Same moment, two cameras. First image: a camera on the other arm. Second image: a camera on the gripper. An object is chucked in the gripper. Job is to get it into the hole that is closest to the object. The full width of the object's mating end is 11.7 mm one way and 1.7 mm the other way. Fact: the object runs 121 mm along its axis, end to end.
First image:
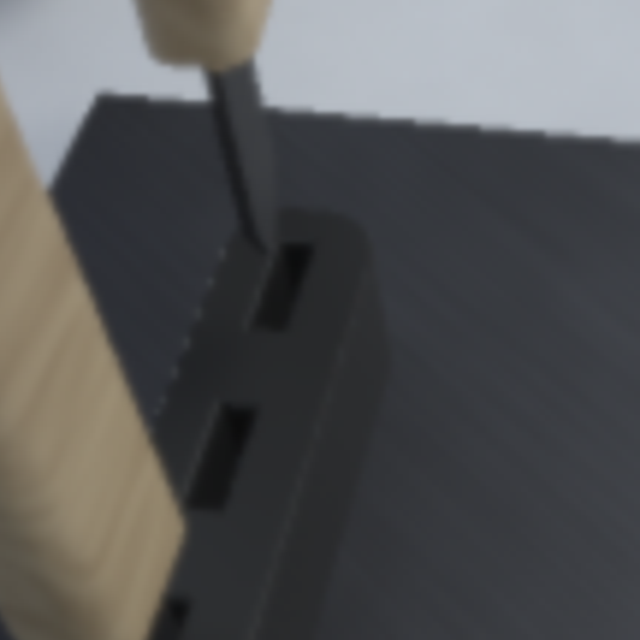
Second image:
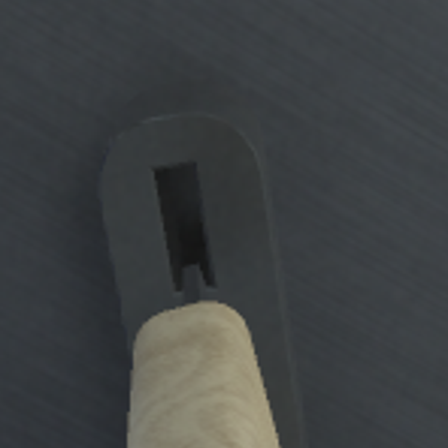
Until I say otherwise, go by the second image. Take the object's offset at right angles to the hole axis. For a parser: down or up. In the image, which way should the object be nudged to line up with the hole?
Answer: up
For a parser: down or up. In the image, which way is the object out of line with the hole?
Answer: down
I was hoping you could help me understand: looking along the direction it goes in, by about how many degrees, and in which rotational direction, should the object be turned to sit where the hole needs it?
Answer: 6° clockwise
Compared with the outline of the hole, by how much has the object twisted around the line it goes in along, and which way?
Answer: Anticlockwise, 6°.
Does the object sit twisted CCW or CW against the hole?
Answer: It sits twisted 6° CCW.
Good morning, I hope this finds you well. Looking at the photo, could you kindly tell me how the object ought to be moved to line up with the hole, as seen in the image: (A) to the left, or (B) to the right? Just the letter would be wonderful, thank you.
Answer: A
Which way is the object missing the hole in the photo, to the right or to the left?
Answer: It's missing it to the right.
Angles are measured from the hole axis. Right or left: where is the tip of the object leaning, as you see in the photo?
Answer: left
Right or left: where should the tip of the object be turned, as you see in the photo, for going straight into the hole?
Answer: right
